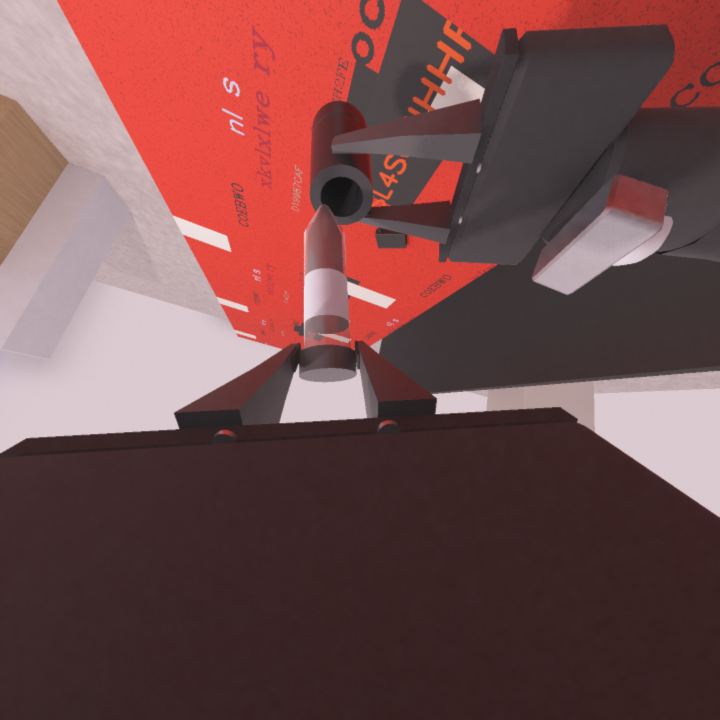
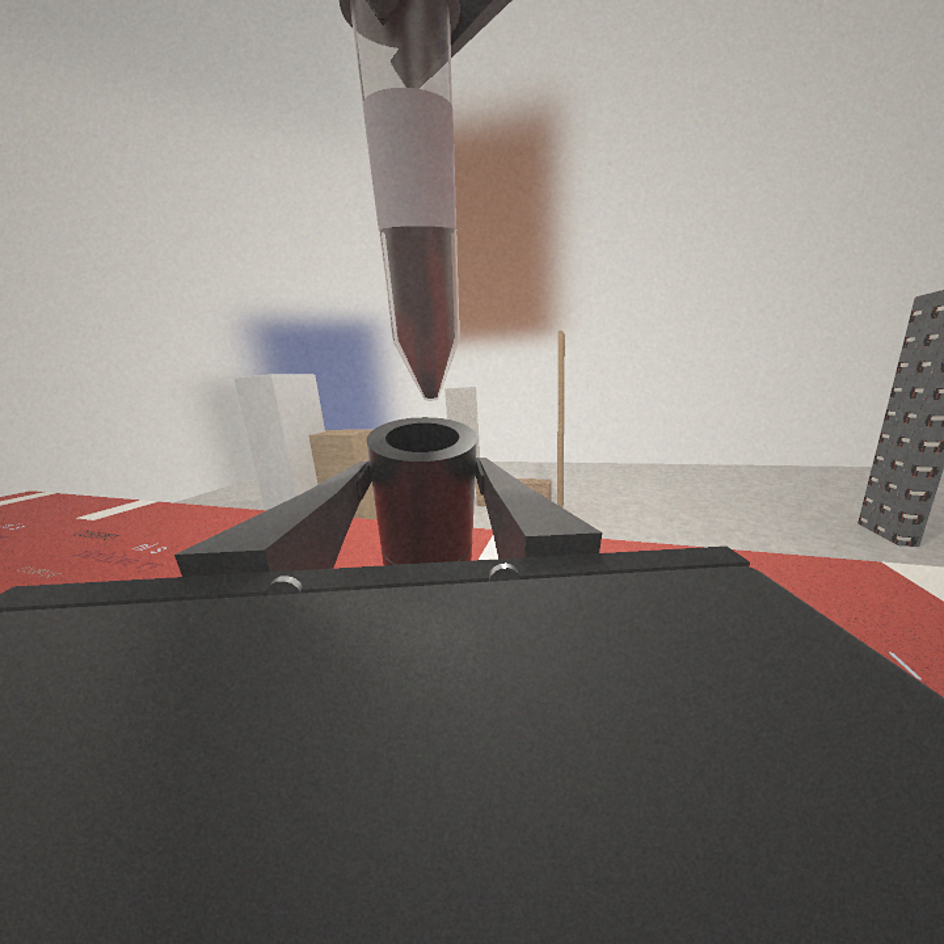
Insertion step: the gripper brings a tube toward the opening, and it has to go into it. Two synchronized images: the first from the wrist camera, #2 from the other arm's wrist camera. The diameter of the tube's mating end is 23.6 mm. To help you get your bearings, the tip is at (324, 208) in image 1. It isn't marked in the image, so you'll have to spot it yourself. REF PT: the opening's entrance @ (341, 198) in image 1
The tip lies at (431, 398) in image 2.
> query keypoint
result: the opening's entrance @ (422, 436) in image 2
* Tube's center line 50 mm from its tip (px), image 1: (325, 277)
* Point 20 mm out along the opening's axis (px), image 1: (342, 221)
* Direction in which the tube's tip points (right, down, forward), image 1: [-0.06, -0.95, 0.30]
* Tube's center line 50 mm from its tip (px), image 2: (418, 242)
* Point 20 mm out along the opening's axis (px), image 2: (420, 382)
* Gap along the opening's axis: 11.1 mm
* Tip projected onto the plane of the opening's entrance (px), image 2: (432, 425)
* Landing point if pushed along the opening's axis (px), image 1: (324, 195)

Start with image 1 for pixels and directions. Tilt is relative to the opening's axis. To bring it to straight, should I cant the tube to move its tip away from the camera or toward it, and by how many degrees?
Tip away from the camera, 2.7°

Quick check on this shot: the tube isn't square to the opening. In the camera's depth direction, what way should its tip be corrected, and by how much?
Away from the camera, 2.7°

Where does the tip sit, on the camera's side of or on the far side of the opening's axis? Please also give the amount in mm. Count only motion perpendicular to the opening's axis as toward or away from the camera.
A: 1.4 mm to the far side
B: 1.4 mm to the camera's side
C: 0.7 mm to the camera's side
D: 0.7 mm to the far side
B

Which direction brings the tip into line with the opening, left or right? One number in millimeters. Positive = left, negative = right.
-11.2

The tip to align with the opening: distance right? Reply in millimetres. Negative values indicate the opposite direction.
11.2

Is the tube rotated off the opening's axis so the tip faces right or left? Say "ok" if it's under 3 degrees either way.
ok

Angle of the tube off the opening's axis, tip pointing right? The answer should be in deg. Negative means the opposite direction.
-1.0
